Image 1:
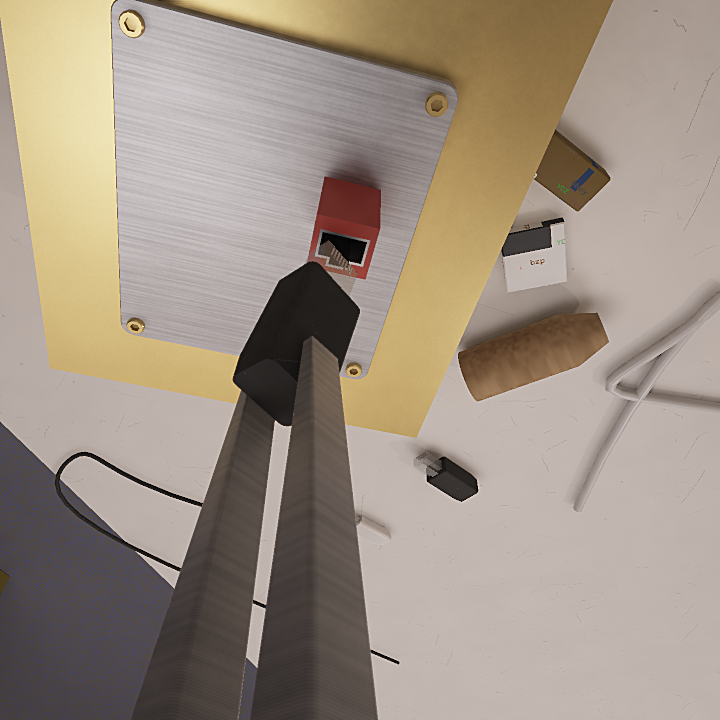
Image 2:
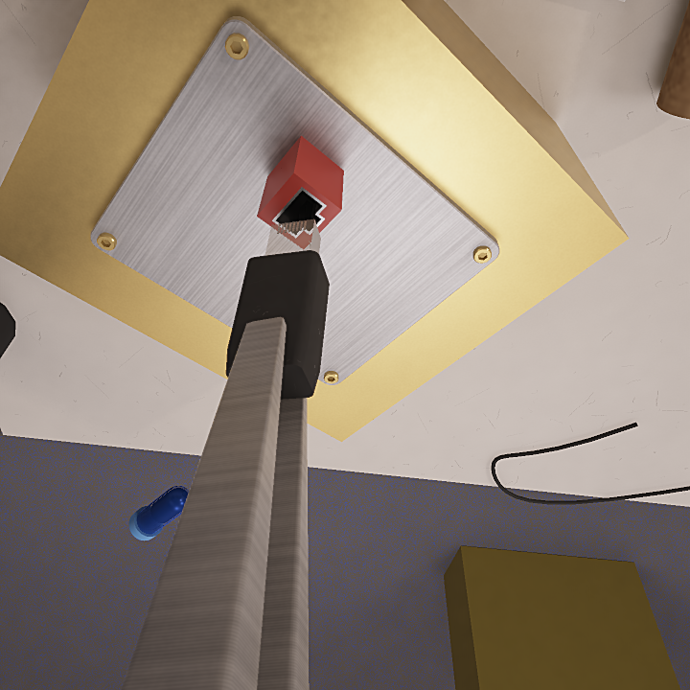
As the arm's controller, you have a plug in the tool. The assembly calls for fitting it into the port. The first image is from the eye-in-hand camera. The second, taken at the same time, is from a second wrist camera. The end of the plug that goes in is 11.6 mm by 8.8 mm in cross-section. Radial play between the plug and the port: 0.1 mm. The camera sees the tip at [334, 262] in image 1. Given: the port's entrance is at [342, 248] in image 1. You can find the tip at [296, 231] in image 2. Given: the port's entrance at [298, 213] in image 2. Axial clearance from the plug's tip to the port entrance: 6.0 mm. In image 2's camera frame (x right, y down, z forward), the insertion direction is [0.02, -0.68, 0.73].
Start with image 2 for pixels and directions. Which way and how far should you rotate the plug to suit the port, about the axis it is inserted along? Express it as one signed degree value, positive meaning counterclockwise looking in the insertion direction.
+37.4°
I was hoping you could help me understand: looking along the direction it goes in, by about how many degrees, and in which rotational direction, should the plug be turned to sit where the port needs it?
37.4° counterclockwise
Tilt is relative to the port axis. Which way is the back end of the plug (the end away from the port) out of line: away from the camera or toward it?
Away from the camera
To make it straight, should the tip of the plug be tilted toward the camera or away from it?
The tip should be tilted 10.0° away from the camera.
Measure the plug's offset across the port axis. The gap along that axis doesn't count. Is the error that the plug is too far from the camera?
Yes
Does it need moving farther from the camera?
No.
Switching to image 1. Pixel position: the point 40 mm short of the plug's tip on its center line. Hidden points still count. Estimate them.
[289, 367]
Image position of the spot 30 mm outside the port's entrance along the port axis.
[334, 315]
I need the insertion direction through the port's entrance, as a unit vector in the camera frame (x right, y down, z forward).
[0.04, -0.65, 0.76]
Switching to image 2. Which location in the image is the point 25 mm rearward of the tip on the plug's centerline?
[284, 302]
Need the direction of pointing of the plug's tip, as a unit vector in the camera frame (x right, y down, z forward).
[0.06, -0.79, 0.61]
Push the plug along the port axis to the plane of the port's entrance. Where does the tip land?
[298, 219]
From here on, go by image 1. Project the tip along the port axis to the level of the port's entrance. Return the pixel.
[335, 250]
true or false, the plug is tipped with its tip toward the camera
true
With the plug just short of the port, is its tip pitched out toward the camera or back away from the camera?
Out toward the camera
